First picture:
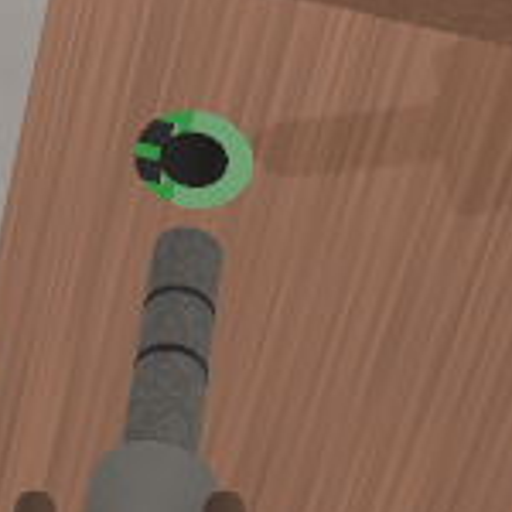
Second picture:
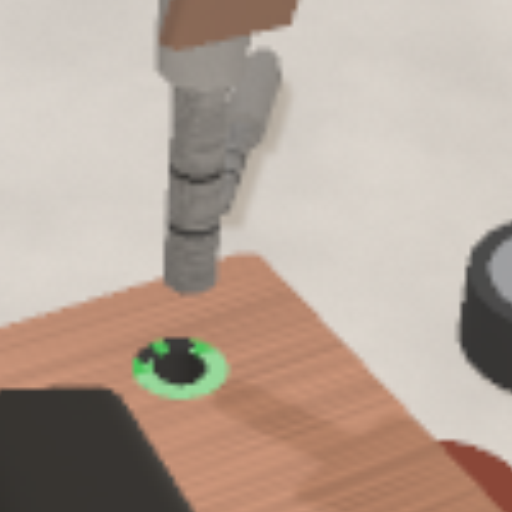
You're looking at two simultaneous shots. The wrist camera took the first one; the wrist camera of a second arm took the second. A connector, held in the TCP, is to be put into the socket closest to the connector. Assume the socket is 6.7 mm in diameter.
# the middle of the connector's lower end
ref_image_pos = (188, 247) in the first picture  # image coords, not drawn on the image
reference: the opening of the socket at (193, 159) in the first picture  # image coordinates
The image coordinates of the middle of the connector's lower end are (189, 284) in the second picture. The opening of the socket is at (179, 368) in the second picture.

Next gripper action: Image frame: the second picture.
Shift the connector 1 mm farther from the camera. Then guide it straight in.
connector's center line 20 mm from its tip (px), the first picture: (166, 401)
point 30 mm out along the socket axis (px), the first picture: (161, 374)
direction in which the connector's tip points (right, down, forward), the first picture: [0.11, -0.47, 0.88]
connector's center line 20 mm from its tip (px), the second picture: (198, 141)
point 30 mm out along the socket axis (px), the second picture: (192, 162)
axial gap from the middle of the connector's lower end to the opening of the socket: 13 mm
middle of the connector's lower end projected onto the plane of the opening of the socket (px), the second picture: (183, 371)
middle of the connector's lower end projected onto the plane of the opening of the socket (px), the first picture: (200, 160)
